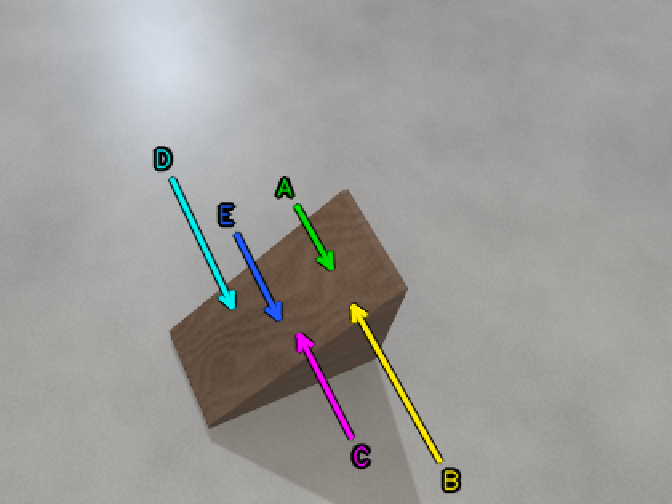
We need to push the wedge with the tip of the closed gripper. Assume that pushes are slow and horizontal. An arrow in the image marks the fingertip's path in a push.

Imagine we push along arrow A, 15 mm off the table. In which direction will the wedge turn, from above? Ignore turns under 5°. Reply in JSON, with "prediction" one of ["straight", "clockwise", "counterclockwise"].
{"prediction": "clockwise"}
